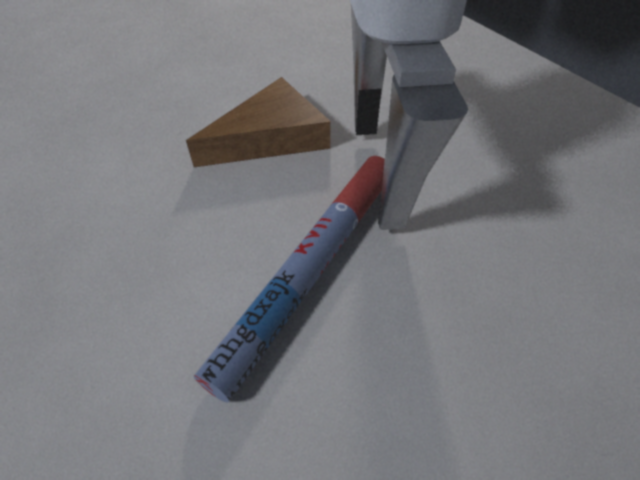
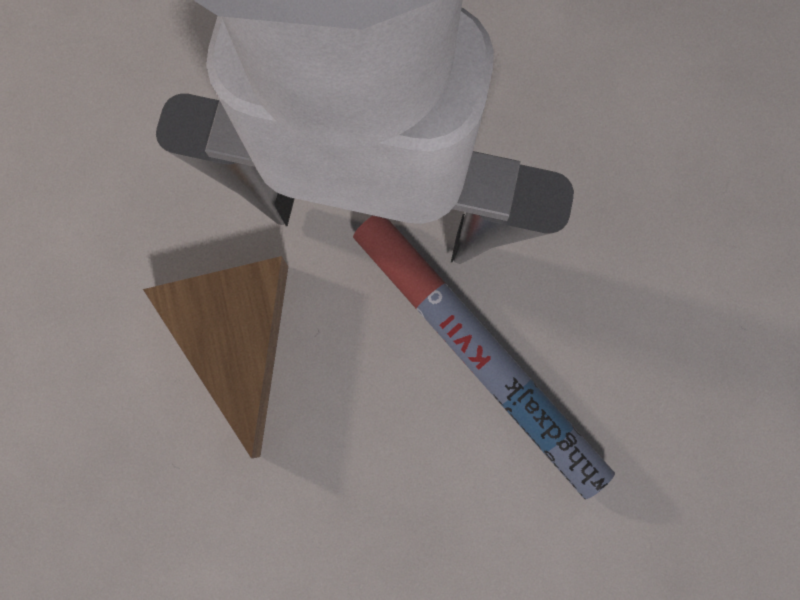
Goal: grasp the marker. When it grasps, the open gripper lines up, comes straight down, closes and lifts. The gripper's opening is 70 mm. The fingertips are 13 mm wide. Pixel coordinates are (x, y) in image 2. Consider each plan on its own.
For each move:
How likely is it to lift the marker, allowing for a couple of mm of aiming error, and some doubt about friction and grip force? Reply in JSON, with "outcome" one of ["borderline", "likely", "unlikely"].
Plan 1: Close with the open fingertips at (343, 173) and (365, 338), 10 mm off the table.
{"outcome": "unlikely"}
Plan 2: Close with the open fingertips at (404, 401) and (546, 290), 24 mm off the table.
{"outcome": "unlikely"}
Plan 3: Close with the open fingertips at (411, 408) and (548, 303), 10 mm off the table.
{"outcome": "borderline"}
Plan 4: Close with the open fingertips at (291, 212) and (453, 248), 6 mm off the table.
{"outcome": "unlikely"}
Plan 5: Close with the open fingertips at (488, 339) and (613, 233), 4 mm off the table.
{"outcome": "unlikely"}
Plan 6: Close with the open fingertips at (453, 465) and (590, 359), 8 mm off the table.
{"outcome": "likely"}
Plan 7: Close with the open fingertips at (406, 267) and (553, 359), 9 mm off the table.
{"outcome": "unlikely"}
